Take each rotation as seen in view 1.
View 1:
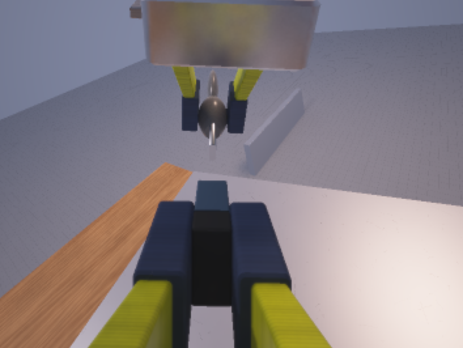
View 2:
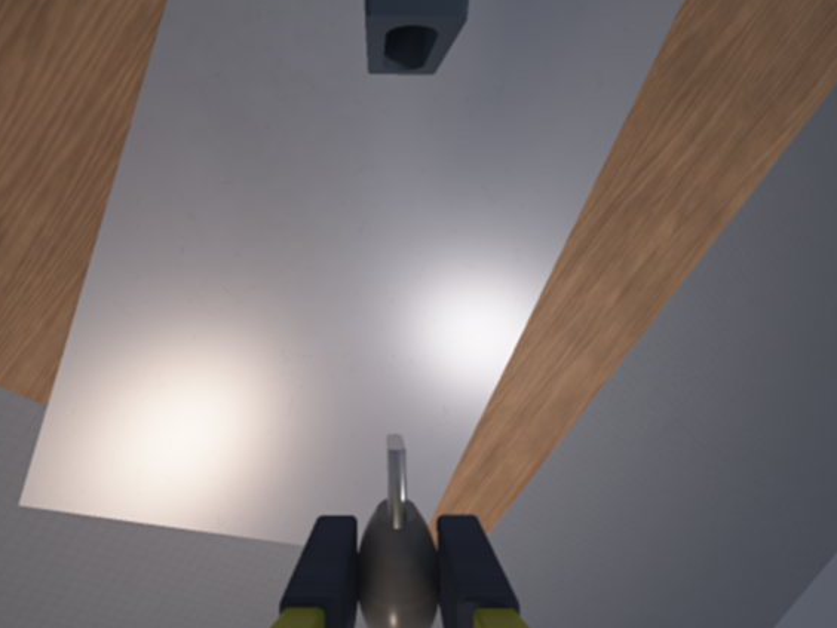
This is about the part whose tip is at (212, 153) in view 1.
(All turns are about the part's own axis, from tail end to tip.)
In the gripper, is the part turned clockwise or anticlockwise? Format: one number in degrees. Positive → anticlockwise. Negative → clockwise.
3

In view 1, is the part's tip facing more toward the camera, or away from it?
toward
